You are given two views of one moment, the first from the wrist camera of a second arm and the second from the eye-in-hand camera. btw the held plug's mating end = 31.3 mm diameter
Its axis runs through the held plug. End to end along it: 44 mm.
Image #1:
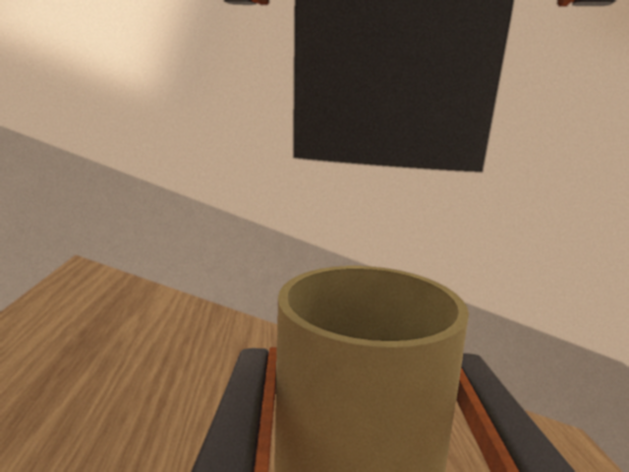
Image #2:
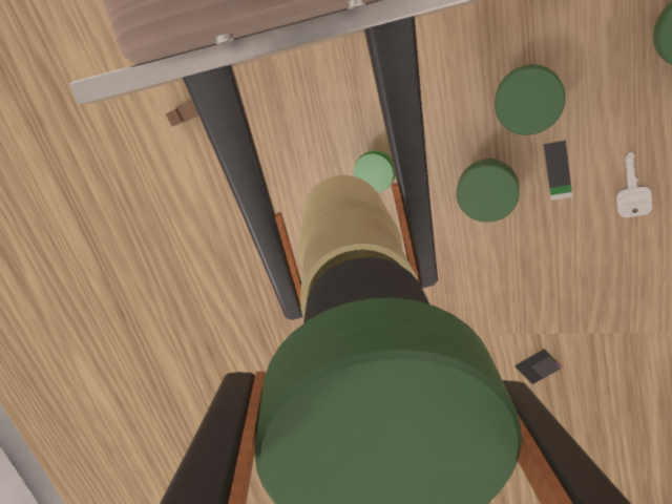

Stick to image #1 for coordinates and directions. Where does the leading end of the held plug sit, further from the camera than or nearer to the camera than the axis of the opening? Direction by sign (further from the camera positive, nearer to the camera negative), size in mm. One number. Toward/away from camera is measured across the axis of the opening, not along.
-8.7
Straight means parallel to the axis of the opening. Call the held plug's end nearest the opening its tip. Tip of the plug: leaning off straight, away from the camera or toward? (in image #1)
Toward
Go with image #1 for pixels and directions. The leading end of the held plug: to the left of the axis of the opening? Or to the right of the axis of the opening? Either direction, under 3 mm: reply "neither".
neither
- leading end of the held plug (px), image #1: [385, 165]
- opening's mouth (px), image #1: [371, 298]
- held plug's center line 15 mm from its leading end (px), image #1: [395, 64]
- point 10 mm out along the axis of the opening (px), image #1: [375, 248]
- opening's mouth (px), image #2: [360, 301]
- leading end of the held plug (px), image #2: [365, 310]
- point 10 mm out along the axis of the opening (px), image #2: [363, 315]
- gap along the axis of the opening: 26.4 mm
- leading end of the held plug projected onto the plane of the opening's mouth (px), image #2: [357, 273]
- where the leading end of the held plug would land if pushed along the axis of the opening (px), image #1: [372, 320]
